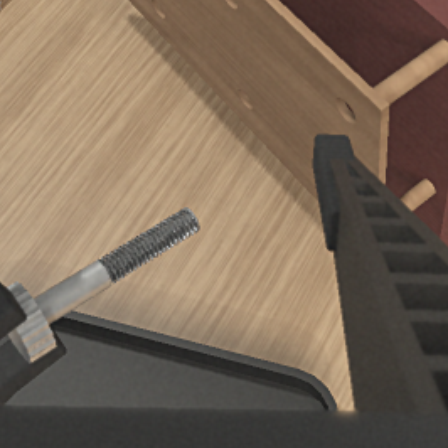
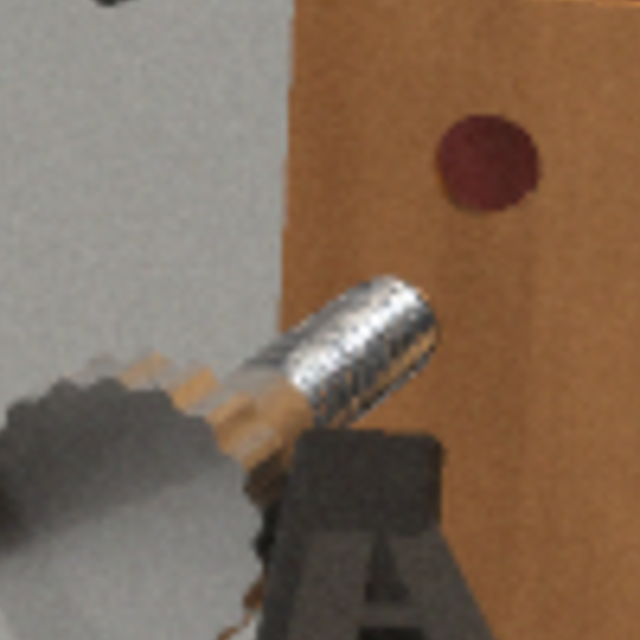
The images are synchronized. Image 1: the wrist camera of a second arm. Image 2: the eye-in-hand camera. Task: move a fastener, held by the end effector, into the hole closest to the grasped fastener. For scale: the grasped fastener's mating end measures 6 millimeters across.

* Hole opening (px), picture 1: (345, 110)
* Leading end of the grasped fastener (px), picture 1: (192, 218)
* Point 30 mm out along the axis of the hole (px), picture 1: (237, 187)
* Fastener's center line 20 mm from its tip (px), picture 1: (107, 270)
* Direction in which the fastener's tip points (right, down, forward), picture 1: [0.74, -0.43, 0.52]
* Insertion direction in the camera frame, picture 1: [0.76, -0.53, 0.38]
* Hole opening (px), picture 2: (486, 166)
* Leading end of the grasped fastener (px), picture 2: (389, 327)
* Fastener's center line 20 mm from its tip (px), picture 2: (265, 418)
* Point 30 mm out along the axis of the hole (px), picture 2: (424, 279)
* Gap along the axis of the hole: 42 mm
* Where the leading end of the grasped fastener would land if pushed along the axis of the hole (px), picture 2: (481, 163)
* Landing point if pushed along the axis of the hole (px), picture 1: (346, 110)
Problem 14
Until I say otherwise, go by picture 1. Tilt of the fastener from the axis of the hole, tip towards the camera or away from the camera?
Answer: Away
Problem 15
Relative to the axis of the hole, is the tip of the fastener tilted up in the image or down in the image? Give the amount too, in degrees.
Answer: 4 degrees down
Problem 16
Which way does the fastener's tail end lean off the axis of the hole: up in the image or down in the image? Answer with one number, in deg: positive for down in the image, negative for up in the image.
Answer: -4
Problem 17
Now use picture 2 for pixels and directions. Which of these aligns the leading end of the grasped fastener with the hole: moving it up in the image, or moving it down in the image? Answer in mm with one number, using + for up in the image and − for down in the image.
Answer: 0
